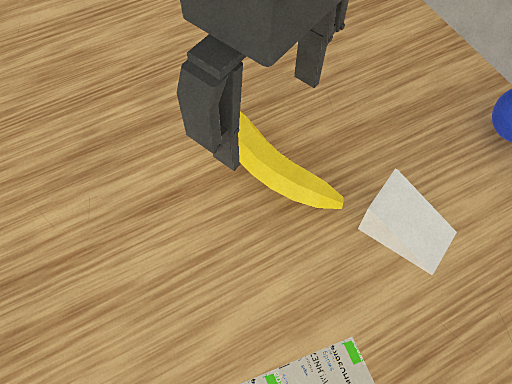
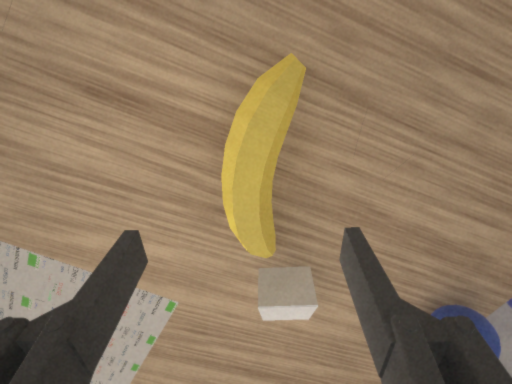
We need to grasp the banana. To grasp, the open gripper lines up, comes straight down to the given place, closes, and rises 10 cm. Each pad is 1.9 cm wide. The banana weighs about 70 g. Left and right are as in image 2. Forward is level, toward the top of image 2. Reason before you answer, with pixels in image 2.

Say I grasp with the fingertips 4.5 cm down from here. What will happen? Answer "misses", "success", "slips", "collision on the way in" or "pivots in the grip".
Open fingertips: (171, 194) and (322, 192)
Their height above the table: 3.1 cm
Way in: clear.
Between the pads: nothing. They close 0.2 cm short of it.
Answer: misses
